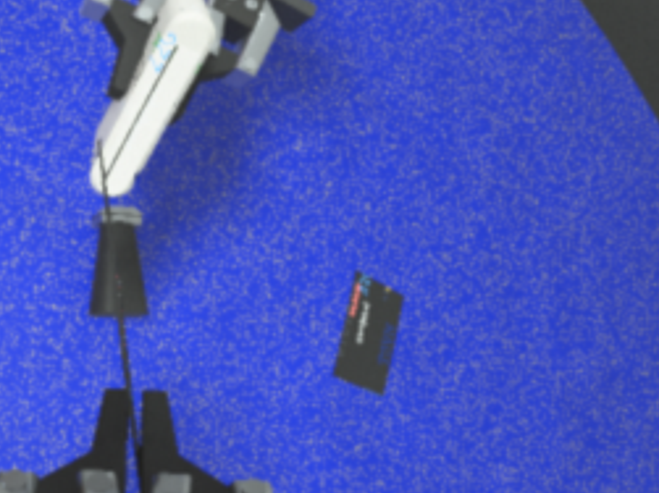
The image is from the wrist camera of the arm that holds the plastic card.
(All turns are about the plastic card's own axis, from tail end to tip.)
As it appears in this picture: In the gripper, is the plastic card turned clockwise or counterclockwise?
counterclockwise
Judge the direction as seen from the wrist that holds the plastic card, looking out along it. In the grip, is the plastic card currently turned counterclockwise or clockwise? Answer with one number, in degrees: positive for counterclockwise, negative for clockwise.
7
